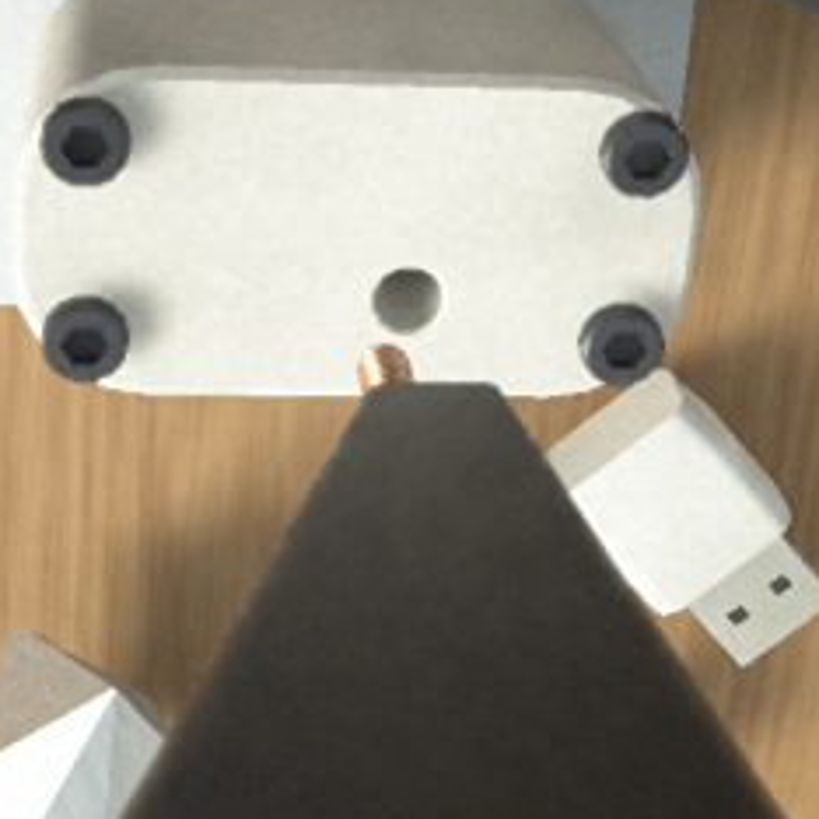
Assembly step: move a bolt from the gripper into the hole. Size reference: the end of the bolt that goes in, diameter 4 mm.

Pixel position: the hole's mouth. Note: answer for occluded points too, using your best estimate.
x=409, y=300
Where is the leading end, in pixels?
x=383, y=365
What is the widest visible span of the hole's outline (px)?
71
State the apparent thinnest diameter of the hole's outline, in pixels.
63
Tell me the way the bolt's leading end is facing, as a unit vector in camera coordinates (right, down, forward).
[-0.12, -0.44, 0.89]
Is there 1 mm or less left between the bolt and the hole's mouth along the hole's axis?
No
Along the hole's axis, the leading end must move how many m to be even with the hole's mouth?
0.011 m
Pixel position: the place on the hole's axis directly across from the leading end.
x=425, y=360
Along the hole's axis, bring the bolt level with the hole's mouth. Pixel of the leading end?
x=369, y=305
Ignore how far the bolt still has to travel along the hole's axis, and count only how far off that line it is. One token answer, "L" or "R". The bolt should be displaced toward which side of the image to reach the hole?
R
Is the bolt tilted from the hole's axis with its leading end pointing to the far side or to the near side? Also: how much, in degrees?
Hard to tell from this view: somewhere between 19.0° to the near side and 14.0° to the far side. A closer look or another angle would help.
